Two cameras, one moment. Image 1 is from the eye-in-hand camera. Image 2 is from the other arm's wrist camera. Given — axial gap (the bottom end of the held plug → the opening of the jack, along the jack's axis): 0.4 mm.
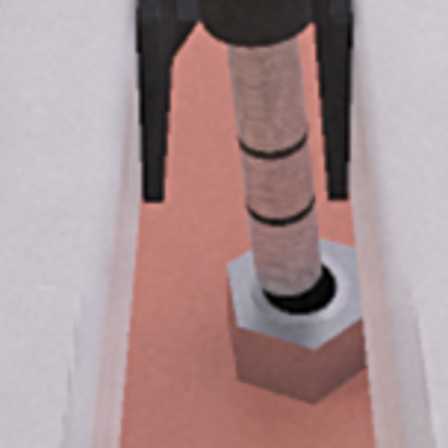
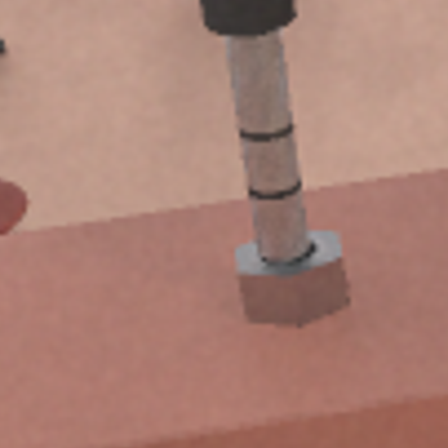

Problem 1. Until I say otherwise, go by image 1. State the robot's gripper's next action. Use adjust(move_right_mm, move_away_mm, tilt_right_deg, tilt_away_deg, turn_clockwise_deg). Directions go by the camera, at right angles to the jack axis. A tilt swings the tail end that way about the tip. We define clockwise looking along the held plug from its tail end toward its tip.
adjust(1.0, -0.8, 5, 0, 0)
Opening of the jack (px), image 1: (299, 286)
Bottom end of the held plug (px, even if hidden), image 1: (289, 276)
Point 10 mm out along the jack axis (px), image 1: (300, 201)
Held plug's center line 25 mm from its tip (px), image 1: (264, 58)
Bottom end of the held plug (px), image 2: (284, 253)
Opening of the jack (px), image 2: (288, 252)
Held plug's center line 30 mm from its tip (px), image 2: (250, 18)
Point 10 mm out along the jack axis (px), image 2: (274, 175)
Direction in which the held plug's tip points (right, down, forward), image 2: [0.05, 0.82, 0.57]
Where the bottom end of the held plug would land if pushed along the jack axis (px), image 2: (285, 256)
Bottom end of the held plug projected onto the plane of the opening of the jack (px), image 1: (289, 279)
